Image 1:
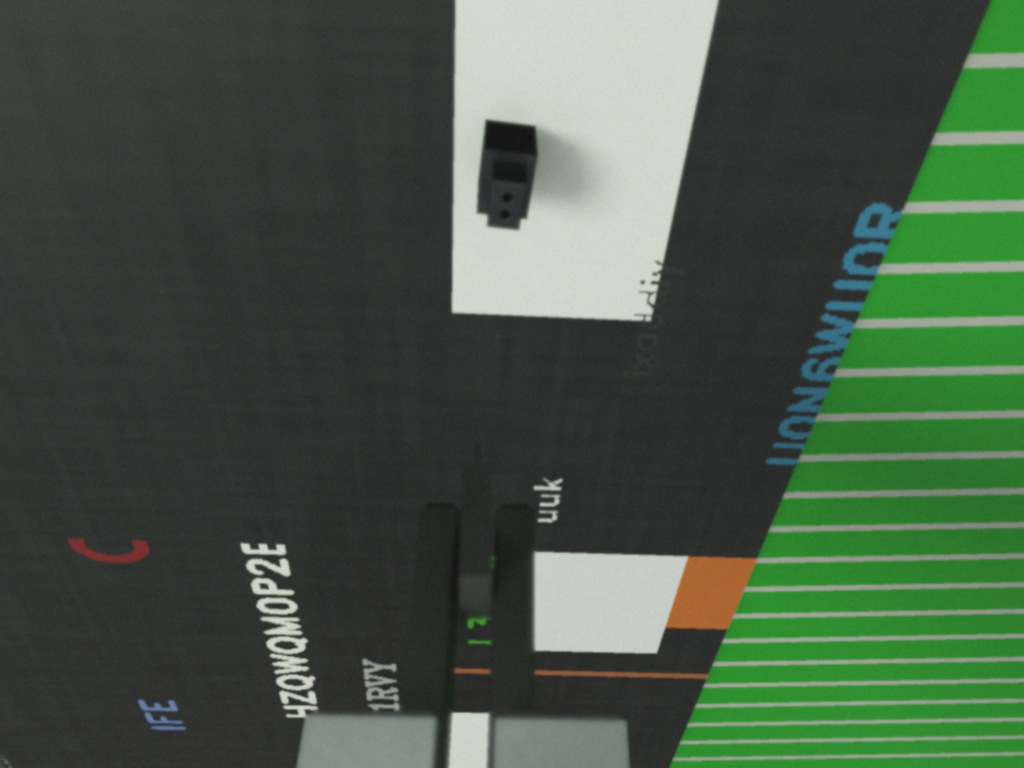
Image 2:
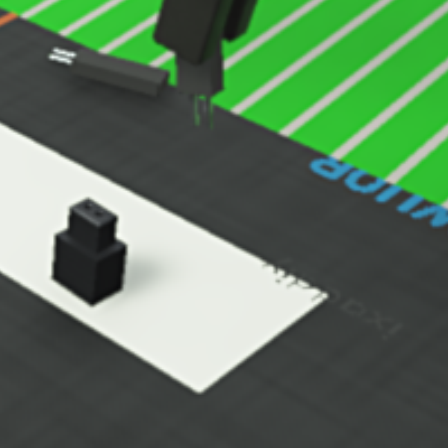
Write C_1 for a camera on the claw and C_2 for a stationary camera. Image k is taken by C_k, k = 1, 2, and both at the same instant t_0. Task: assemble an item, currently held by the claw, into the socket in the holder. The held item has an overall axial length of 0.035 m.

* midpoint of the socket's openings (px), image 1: [506, 207]
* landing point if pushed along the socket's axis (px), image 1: [481, 325]
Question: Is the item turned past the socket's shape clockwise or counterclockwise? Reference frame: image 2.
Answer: counterclockwise
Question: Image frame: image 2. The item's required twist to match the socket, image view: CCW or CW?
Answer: CW
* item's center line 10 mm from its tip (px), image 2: [200, 80]
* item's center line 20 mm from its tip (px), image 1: [476, 527]
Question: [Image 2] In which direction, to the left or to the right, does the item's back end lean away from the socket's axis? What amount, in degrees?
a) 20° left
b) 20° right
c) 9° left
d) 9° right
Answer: c
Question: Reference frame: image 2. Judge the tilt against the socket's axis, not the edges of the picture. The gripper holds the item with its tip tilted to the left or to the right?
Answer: The tip is tilted to the right.
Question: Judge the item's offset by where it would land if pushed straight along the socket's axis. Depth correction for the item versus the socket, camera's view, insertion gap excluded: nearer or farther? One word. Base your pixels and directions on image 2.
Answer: farther
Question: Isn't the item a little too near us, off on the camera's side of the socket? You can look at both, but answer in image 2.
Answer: Yes
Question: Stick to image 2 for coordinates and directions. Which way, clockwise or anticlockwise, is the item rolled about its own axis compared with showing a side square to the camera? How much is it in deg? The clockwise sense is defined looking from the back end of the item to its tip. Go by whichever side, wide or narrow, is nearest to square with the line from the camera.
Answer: Can't tell exactly from this view: probably between 51° clockwise and 9° clockwise. A closer look or another angle would help.
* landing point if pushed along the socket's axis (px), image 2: [181, 270]
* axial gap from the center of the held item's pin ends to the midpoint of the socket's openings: 37 mm
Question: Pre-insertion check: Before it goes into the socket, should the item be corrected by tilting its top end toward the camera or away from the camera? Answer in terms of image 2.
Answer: Its top end should be tilted 8° toward the camera.
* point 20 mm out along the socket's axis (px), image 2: [100, 137]
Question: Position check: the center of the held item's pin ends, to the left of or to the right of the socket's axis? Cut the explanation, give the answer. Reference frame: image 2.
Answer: right
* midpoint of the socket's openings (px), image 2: [93, 209]
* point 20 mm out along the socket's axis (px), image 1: [506, 265]
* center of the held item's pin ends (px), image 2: [202, 126]
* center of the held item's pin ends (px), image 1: [476, 453]
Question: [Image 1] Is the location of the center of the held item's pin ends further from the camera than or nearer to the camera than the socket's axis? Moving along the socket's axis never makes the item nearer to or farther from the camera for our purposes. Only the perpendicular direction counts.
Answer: further
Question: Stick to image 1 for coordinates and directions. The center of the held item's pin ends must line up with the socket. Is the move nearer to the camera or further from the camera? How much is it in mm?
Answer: 28 mm nearer
